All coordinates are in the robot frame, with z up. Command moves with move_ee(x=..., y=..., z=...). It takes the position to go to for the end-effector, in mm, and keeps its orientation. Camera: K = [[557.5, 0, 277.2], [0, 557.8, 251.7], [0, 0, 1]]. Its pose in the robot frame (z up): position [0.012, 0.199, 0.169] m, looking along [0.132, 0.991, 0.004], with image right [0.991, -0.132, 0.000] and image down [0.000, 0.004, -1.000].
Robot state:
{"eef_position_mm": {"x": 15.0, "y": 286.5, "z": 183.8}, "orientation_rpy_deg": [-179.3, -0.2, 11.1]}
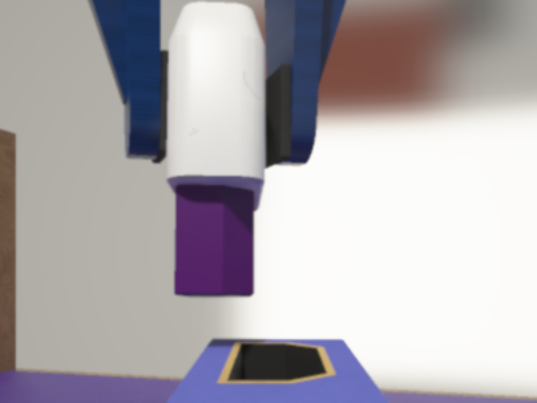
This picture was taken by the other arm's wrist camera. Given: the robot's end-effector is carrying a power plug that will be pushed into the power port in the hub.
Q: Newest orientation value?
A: [-179.3, -0.2, 11.1]
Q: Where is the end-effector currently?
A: {"x": 15.0, "y": 286.5, "z": 183.8}
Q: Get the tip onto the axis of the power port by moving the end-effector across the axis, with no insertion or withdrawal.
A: move_ee(x=22.0, y=270.7, z=183.6)
